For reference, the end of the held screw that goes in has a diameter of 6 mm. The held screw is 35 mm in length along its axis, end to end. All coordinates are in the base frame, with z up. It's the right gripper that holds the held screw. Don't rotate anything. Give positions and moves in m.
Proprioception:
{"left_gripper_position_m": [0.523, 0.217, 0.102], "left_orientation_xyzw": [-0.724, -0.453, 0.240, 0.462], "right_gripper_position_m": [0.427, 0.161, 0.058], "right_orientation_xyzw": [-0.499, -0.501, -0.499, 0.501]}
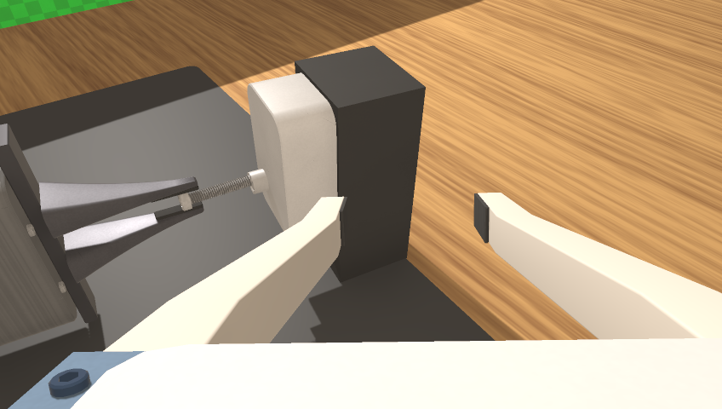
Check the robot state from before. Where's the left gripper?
[0.523, 0.217, 0.102]

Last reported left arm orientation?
[-0.724, -0.453, 0.240, 0.462]
